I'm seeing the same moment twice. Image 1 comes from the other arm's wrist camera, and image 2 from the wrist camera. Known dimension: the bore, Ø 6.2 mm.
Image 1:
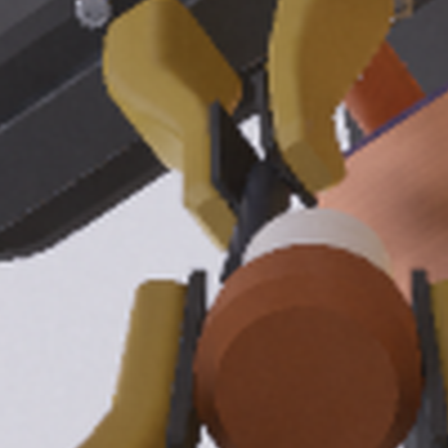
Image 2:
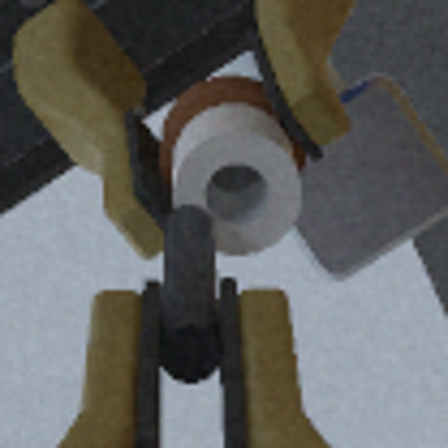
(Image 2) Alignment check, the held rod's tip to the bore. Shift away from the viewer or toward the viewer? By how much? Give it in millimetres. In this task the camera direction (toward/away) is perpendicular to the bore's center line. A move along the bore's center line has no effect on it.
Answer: Toward, 2.8 mm

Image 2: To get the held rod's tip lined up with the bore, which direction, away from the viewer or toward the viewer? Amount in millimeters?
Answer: Toward, 2.8 mm

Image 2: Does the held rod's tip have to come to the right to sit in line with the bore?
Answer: Yes

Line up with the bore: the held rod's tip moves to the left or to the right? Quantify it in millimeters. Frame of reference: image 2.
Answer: Right, 4.8 mm

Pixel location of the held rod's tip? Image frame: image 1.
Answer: (248, 278)

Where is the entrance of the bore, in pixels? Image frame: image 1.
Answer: (316, 281)

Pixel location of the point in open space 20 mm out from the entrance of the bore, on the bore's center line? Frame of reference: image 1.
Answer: (323, 215)

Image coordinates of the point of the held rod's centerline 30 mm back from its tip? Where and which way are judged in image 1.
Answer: (270, 186)

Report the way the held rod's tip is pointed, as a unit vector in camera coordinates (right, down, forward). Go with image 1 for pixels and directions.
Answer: [-0.03, 0.19, -0.98]

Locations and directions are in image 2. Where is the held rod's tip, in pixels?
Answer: (189, 227)

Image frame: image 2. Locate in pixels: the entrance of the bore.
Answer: (237, 194)

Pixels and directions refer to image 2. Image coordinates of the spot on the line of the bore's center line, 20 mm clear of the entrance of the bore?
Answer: (245, 255)

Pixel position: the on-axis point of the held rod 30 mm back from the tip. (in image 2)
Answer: (190, 335)

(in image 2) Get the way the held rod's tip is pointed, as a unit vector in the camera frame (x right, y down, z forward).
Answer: [0.01, -0.22, 0.98]

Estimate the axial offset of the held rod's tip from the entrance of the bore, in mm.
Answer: 0.7 mm

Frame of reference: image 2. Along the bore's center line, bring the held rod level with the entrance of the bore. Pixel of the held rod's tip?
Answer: (189, 225)

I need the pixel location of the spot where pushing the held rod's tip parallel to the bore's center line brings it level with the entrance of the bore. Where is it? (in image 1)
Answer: (247, 281)

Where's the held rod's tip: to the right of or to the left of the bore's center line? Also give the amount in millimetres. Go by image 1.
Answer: Left, 5.5 mm
